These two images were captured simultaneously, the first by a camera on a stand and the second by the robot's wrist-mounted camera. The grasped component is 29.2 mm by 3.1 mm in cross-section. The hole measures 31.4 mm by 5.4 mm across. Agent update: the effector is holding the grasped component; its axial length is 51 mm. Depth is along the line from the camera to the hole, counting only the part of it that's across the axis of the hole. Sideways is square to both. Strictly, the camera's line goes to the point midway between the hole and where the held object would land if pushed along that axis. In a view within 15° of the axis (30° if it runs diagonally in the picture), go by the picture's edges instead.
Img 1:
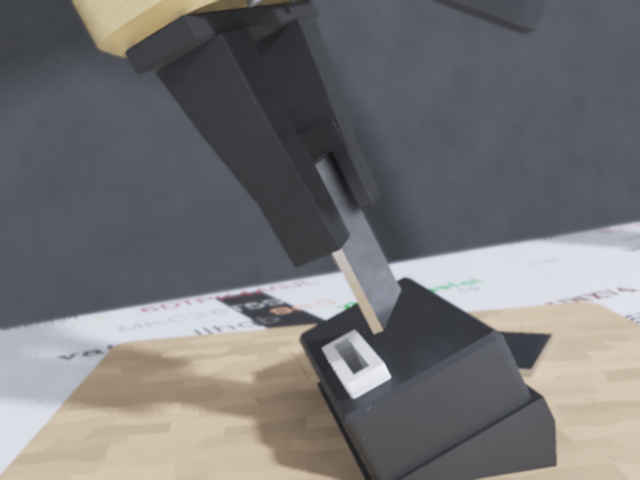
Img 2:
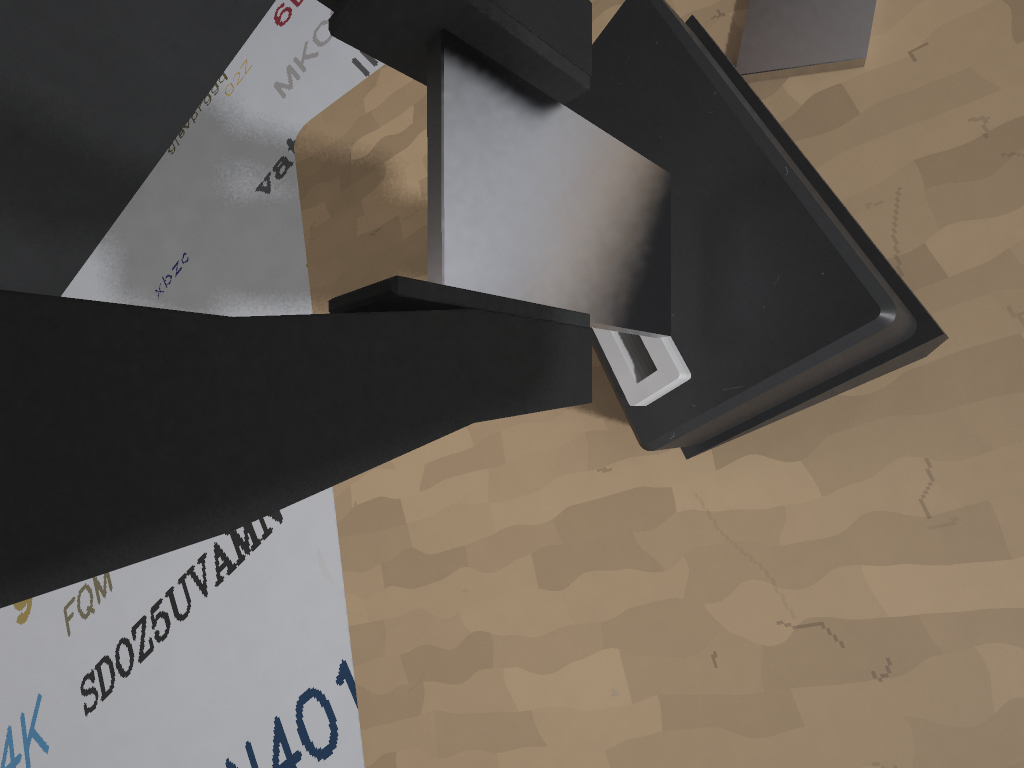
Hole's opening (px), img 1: (350, 355)
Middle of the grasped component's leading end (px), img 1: (388, 311)
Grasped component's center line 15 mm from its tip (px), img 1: (367, 268)
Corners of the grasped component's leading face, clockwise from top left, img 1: (392, 293), (401, 290), (383, 331), (374, 334)
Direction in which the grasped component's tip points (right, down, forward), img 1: [0.45, 0.87, 0.19]
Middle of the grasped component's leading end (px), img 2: (663, 257)
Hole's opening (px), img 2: (614, 314)
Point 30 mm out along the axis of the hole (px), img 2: (514, 292)
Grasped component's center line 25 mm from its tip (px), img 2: (578, 223)
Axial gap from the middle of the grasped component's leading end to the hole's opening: 6.5 mm
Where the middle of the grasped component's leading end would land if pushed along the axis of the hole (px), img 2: (680, 264)
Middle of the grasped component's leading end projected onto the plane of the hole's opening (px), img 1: (397, 329)

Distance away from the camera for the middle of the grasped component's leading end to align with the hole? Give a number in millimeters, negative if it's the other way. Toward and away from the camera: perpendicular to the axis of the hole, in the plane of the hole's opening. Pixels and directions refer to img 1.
-1.0

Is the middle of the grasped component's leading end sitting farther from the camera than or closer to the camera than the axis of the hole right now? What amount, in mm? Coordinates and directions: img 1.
1.0 mm farther

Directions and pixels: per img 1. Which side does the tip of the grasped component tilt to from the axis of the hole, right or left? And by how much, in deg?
0 degrees

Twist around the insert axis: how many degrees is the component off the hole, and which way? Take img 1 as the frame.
29°, clockwise
